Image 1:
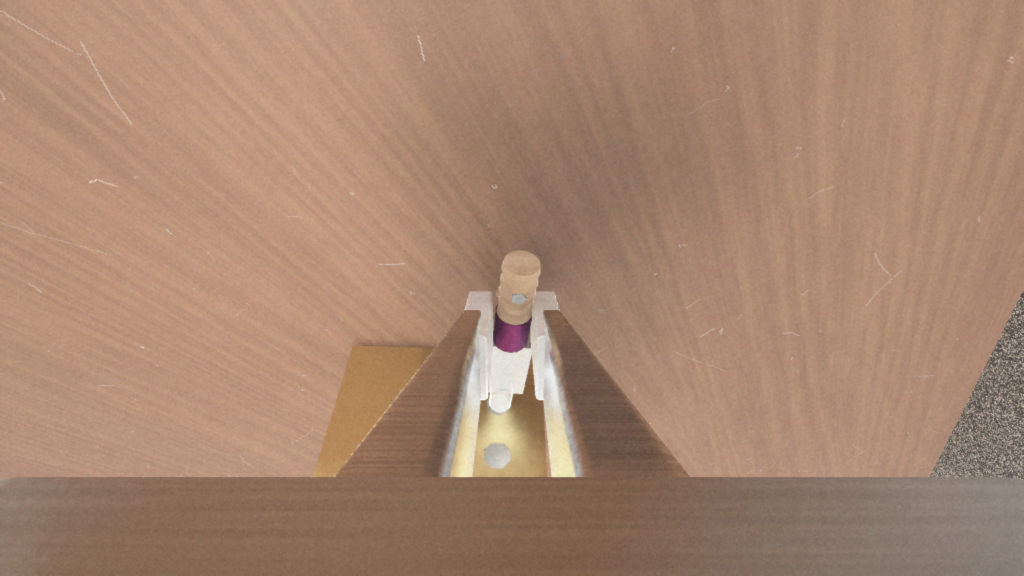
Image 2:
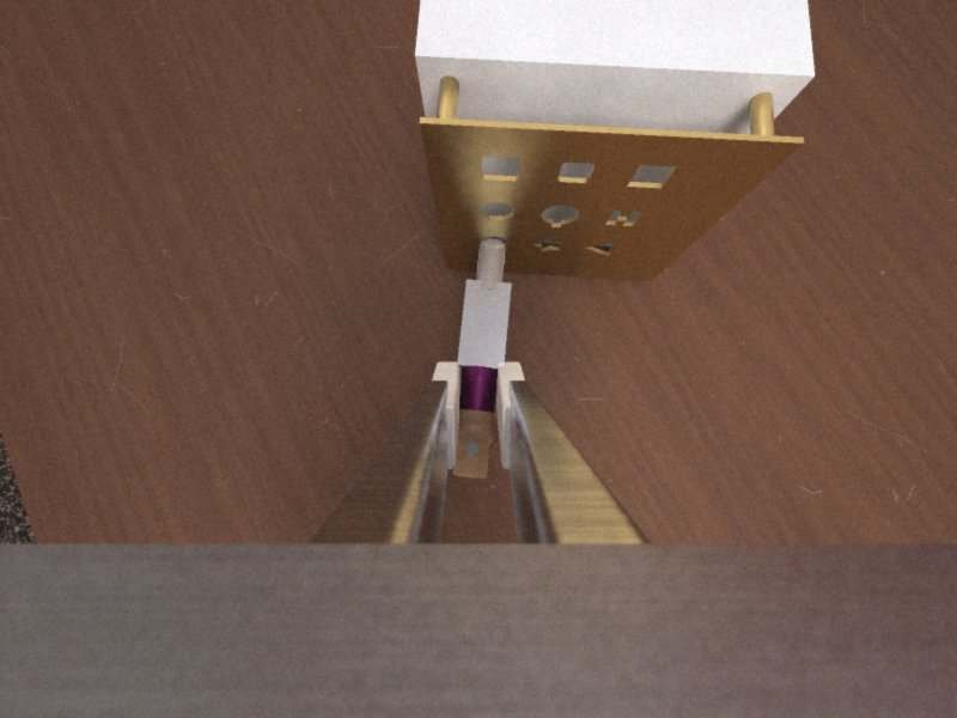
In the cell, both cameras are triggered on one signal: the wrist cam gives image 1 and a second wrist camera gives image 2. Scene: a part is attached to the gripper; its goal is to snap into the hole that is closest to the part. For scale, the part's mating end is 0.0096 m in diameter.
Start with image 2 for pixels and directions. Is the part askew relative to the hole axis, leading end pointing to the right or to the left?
right
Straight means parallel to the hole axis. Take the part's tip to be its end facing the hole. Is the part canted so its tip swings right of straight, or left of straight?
Right
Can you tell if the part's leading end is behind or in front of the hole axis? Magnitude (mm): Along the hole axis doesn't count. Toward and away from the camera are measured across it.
0 mm
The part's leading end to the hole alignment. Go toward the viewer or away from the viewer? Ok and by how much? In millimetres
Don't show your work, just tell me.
0 mm
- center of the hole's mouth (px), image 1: (498, 404)
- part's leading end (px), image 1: (499, 403)
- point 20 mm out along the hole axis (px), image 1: (500, 380)
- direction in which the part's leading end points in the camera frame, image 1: [-0.10, 0.69, 0.72]
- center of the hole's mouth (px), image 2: (494, 242)
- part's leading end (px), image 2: (492, 243)
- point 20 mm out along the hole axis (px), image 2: (491, 294)
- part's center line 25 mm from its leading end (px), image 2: (486, 308)
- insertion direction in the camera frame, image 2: [0.06, -0.98, 0.18]
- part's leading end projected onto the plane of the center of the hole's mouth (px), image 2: (492, 242)
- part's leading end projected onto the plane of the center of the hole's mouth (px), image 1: (499, 404)
